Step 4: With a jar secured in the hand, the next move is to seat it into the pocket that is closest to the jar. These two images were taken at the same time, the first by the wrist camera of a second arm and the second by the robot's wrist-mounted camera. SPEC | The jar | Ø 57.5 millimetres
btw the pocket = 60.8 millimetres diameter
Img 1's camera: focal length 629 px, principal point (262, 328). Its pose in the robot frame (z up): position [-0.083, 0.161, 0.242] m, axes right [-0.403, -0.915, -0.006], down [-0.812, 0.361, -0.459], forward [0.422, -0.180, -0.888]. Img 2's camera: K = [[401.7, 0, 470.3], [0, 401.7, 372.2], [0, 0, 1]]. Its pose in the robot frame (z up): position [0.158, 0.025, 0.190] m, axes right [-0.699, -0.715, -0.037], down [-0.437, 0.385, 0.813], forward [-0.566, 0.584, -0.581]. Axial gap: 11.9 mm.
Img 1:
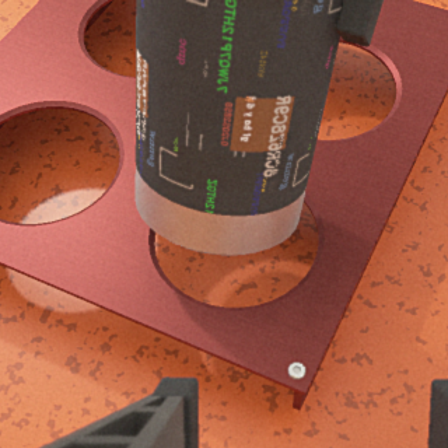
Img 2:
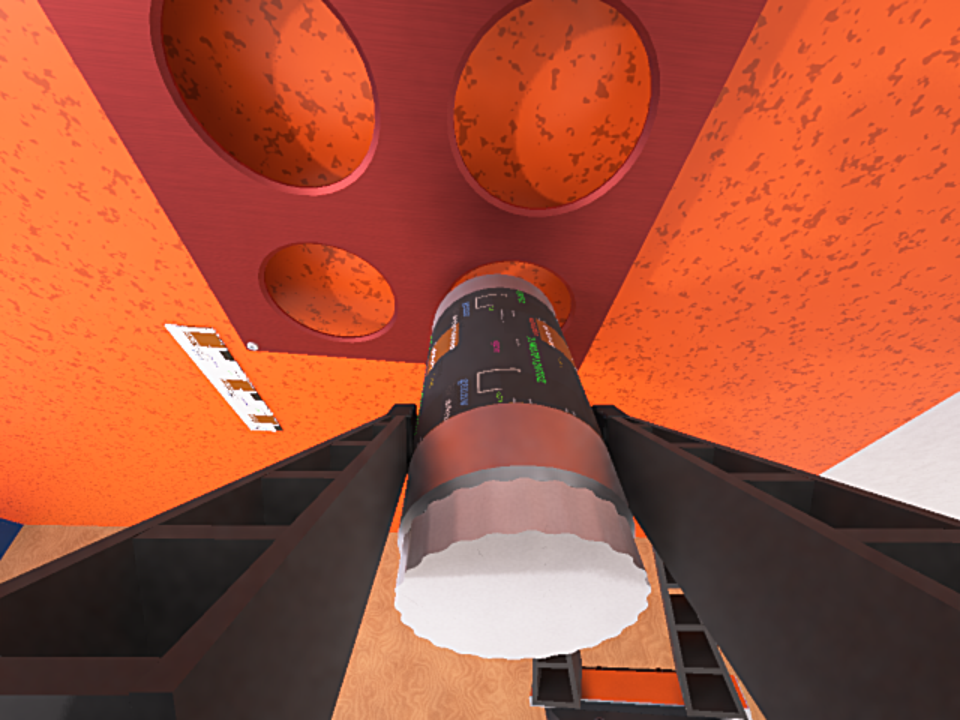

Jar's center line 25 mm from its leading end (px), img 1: (225, 143)
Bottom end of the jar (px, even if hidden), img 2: (494, 331)
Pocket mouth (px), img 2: (507, 313)
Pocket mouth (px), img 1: (236, 233)
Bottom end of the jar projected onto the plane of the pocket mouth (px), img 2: (494, 312)

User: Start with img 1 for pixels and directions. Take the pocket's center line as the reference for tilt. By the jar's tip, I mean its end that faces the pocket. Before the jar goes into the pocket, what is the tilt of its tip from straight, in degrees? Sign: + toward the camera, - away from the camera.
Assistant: +17°
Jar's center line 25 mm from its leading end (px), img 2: (497, 359)
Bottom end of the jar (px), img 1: (218, 207)
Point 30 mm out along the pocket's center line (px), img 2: (508, 362)
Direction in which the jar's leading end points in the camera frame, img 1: [-0.15, 0.71, 0.69]

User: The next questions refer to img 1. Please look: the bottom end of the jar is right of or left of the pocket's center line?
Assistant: Left

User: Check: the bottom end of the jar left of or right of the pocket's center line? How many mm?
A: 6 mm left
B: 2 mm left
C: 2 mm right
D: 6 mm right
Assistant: A

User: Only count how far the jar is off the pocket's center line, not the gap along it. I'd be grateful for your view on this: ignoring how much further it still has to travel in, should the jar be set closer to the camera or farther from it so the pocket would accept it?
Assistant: closer

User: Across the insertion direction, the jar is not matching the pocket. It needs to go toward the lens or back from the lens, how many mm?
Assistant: Toward the lens, 3 mm.
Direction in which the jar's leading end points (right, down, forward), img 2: [0.00, -0.57, 0.82]
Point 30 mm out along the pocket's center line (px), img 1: (232, 179)
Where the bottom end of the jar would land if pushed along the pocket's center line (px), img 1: (220, 228)
